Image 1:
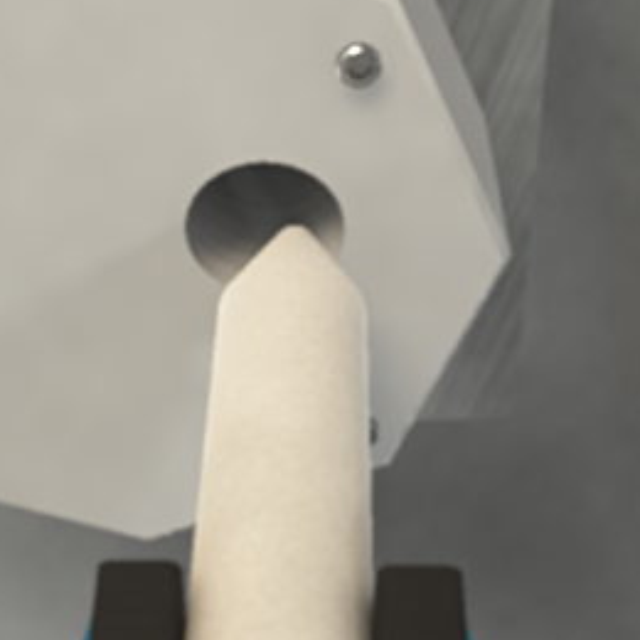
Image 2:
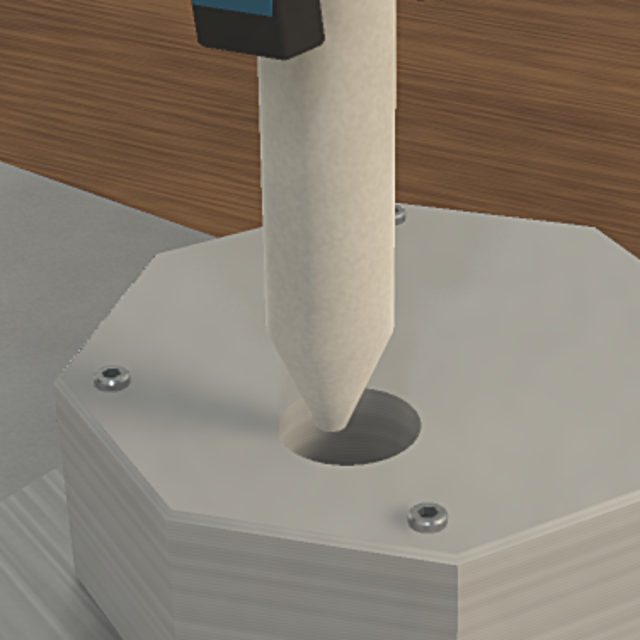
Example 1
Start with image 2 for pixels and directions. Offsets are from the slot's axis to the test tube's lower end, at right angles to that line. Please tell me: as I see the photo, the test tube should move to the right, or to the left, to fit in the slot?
To the right

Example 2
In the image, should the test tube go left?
No

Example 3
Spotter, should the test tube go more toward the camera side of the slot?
No

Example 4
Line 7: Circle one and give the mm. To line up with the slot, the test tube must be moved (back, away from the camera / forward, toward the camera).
Back, away from the camera, 3 mm

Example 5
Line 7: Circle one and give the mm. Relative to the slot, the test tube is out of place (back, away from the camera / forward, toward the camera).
Forward, toward the camera, 3 mm
